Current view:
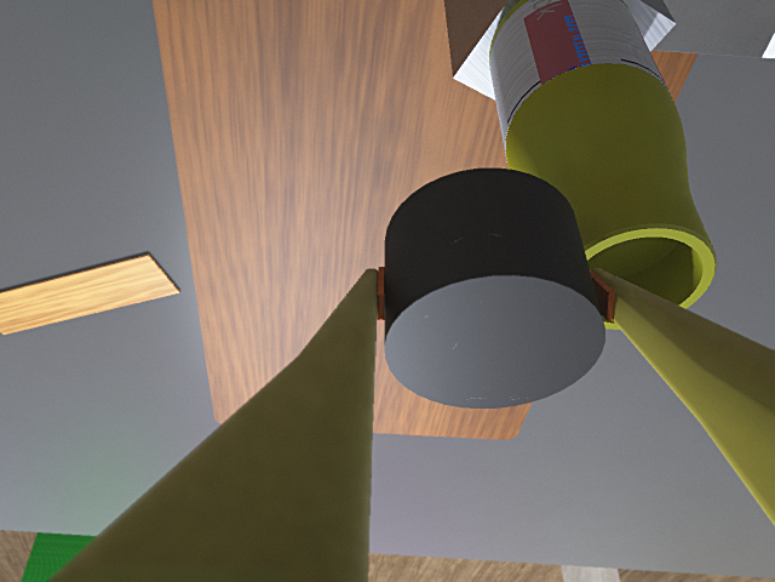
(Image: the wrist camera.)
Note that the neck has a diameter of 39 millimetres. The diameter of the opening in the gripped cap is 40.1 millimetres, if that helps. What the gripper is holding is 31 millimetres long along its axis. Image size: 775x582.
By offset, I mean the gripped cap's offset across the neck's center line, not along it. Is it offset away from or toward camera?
Toward
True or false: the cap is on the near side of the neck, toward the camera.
True
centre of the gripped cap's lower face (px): [480, 242]
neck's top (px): [635, 283]
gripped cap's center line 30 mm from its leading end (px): [493, 346]
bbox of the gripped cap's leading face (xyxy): [385, 167, 576, 304]
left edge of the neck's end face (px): [560, 298]
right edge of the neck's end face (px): [714, 266]
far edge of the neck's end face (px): [640, 327]
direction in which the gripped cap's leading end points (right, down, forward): [0.00, -0.74, 0.67]
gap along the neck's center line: 2 mm
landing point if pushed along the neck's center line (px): [479, 238]
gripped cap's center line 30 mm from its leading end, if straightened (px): [493, 346]
